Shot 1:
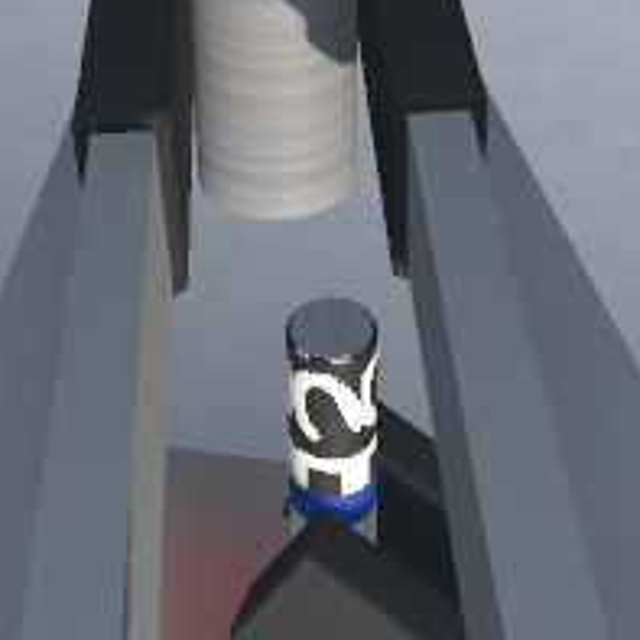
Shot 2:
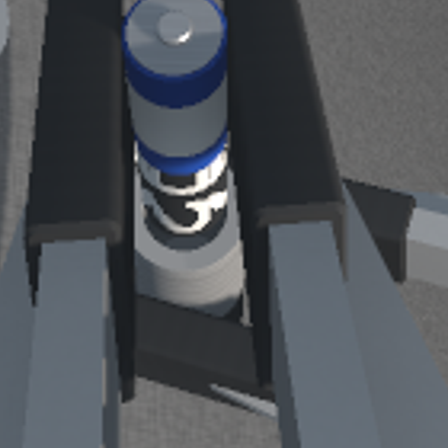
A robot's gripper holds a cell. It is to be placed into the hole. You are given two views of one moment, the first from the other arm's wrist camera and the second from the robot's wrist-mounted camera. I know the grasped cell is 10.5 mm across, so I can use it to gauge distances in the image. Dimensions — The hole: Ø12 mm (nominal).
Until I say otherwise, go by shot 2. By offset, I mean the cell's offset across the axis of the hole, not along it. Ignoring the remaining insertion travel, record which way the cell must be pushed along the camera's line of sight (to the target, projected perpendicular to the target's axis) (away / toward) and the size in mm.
Away, 6.2 mm
